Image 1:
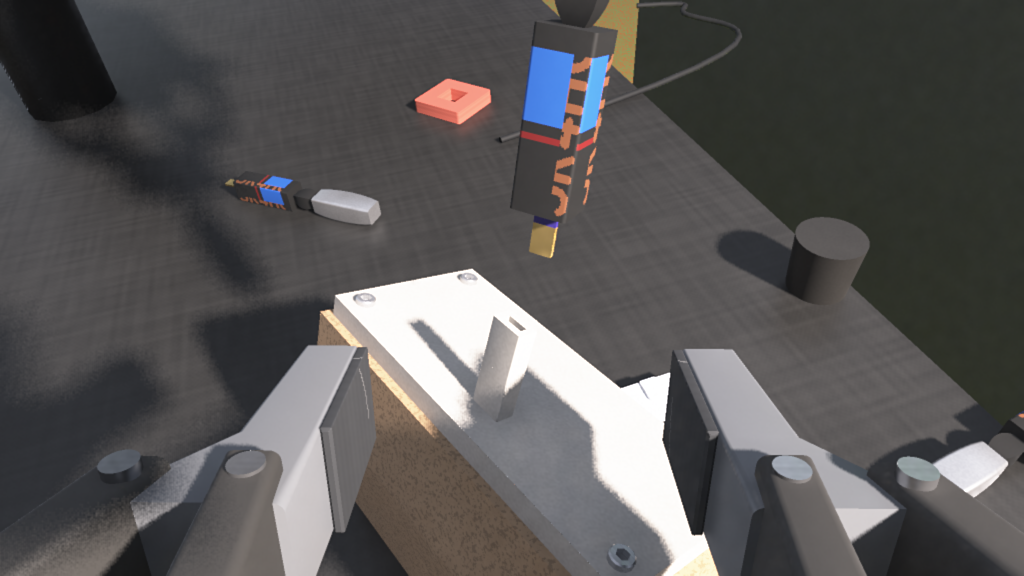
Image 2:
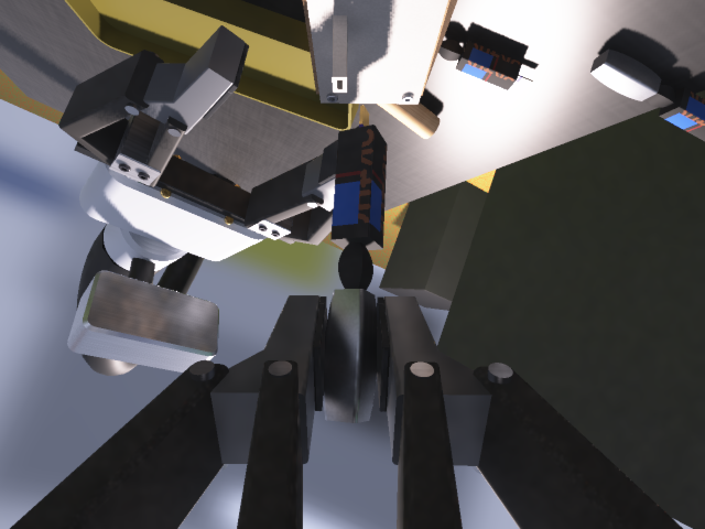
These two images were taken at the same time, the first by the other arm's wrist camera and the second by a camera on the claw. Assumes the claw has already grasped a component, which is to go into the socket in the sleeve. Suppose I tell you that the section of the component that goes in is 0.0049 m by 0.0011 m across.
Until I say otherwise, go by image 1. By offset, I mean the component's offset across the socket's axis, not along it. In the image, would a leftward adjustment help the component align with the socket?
Yes
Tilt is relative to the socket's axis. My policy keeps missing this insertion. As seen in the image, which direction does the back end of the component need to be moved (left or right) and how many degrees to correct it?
Right, 6 degrees
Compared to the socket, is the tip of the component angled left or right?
Right.
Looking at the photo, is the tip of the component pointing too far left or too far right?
It's pointing too far right.
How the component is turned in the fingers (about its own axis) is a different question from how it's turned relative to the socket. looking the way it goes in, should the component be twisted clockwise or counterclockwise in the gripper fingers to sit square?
clockwise
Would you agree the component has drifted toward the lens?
No
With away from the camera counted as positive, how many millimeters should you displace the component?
-10 mm
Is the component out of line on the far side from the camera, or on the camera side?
On the far side from the camera, 10 mm.
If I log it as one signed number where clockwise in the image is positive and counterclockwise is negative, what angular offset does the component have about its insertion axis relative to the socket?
-24°
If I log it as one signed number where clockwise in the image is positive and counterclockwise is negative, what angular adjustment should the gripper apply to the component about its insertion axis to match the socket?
24°
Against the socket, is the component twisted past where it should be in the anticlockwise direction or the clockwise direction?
anticlockwise
